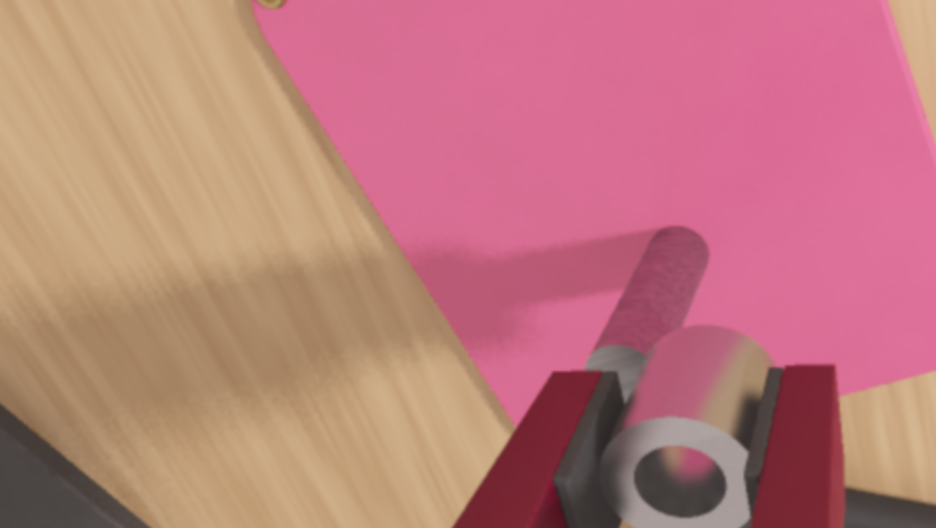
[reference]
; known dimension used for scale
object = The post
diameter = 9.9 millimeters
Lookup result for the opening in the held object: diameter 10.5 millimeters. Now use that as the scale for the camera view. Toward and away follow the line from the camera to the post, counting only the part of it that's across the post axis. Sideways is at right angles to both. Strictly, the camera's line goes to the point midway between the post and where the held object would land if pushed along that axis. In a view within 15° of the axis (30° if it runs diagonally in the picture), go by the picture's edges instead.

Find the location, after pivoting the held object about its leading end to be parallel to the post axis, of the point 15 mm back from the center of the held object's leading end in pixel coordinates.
(689, 454)
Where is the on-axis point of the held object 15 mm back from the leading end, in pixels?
(689, 454)
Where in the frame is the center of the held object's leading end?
(712, 383)
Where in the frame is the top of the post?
(621, 376)
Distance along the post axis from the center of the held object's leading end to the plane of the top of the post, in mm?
4.3 mm
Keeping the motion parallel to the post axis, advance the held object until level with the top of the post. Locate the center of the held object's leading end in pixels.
(718, 365)
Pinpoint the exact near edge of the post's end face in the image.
(632, 347)
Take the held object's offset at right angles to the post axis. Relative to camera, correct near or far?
Far
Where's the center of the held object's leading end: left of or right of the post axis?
Right
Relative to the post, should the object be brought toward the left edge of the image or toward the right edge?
It should be brought toward the left edge.
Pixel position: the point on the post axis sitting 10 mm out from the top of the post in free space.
(601, 419)
